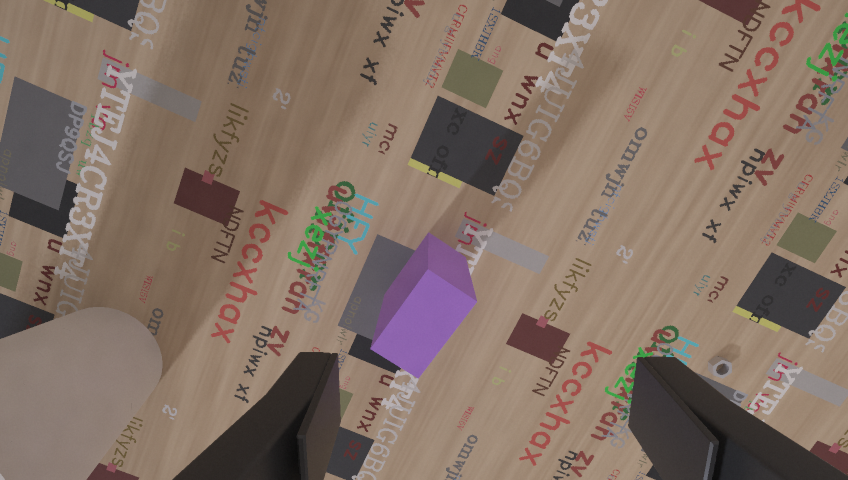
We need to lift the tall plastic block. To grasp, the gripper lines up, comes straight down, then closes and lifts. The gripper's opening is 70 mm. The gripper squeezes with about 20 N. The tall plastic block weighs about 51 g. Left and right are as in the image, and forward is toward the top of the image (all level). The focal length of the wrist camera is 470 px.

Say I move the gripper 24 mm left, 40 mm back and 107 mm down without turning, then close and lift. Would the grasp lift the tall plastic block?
No.

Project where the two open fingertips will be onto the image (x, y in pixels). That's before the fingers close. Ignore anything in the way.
(334, 339) and (479, 341)
